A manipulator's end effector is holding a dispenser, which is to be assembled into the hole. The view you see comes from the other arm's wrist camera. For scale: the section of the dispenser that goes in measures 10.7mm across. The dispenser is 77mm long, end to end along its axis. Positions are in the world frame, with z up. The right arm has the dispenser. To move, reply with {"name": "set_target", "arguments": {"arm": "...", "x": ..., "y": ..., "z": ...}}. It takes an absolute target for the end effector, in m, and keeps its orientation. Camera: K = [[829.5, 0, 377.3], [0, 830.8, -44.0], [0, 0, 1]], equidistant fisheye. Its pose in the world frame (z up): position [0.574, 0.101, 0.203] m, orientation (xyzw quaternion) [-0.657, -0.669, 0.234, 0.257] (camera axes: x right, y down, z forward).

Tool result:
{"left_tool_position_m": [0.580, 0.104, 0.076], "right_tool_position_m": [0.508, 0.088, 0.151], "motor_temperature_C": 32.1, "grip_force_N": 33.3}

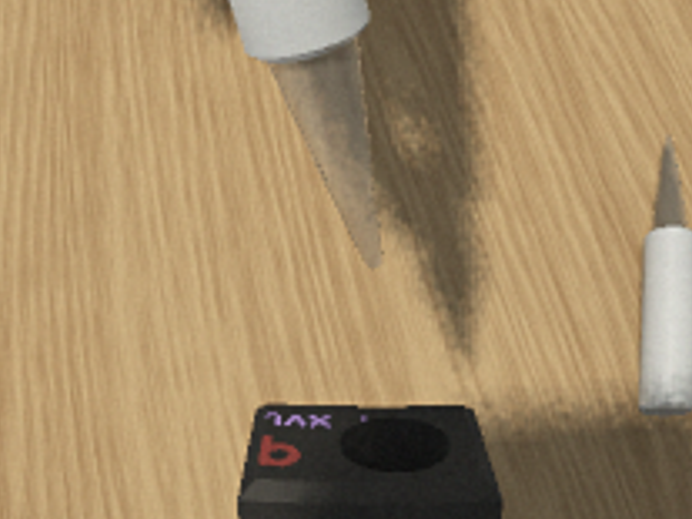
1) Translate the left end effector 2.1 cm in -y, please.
{"name": "set_target", "arguments": {"arm": "left", "x": 0.580, "y": 0.083, "z": 0.076}}
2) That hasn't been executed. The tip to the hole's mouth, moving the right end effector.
{"name": "set_target", "arguments": {"arm": "right", "x": 0.529, "y": 0.091, "z": 0.139}}
